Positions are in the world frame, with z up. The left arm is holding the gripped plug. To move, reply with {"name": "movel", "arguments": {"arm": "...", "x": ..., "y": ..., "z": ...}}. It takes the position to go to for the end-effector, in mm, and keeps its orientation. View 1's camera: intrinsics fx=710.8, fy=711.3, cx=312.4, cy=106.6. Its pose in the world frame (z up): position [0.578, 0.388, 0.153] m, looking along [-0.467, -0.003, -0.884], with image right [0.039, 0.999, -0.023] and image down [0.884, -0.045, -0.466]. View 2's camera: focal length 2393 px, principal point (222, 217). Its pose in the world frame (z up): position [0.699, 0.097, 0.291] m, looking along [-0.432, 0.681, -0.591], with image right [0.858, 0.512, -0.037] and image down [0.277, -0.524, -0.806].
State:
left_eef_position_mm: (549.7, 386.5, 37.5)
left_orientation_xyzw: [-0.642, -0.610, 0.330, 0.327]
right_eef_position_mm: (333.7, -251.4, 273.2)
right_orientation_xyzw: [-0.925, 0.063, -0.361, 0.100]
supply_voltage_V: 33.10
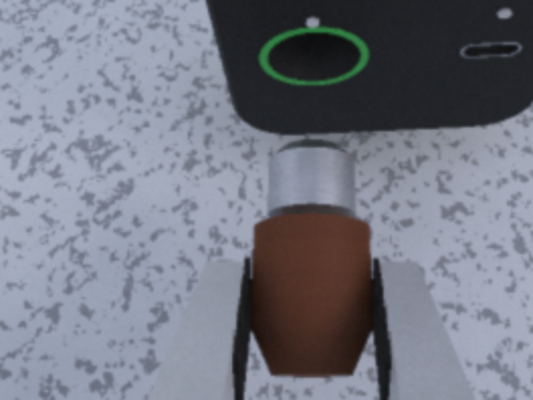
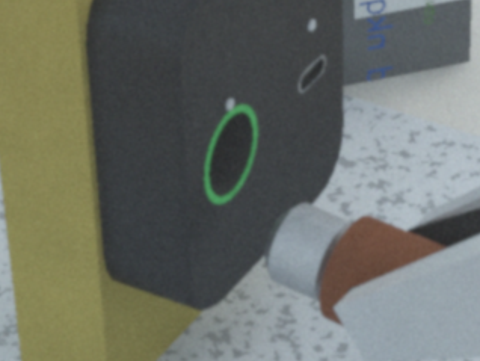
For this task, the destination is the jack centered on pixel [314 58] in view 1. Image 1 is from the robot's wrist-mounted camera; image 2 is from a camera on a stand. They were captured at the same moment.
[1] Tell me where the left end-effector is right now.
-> (549.7, 386.5, 37.5)

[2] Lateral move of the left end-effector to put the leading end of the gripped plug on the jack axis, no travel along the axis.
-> {"name": "movel", "arguments": {"arm": "left", "x": 549.7, "y": 387.6, "z": 51.5}}

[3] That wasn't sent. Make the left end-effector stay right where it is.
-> {"name": "movel", "arguments": {"arm": "left", "x": 549.7, "y": 386.5, "z": 37.5}}
